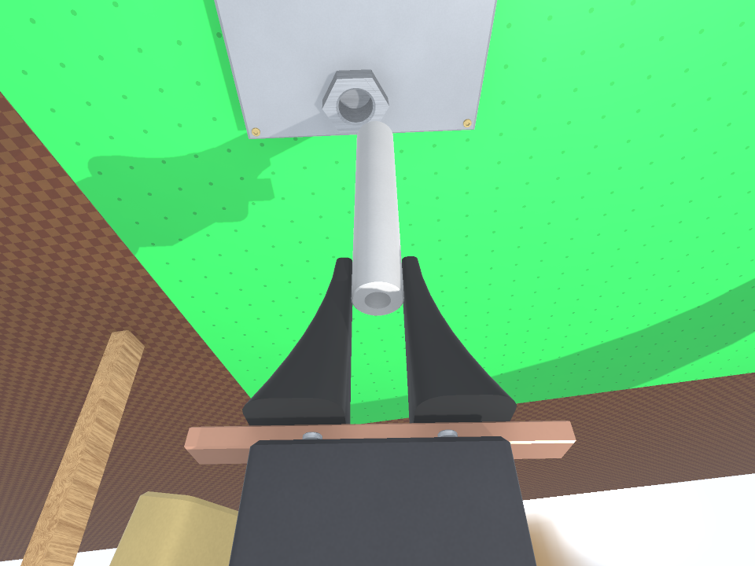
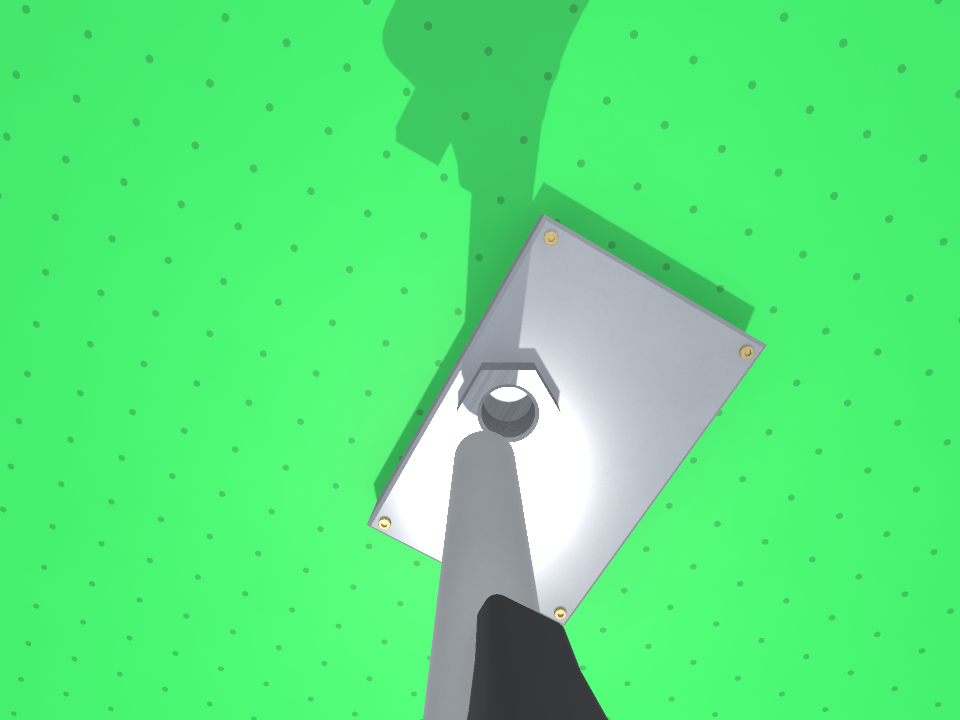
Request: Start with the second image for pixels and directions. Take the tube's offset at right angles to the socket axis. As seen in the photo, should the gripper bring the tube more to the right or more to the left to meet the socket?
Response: It should bring it more to the right.
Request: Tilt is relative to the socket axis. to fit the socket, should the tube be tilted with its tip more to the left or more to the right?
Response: right
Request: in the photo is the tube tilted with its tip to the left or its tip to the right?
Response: left
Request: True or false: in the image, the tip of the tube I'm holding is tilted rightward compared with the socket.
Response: False
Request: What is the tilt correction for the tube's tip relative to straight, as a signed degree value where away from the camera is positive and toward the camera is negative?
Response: -3°
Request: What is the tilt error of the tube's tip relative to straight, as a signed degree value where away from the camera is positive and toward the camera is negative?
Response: +3°
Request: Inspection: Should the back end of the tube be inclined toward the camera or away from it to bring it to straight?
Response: The back end should be inclined 3° away from the camera.
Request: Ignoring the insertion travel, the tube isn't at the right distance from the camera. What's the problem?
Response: It's too far from the camera.
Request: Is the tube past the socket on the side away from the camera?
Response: Yes
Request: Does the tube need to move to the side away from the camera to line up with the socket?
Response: No
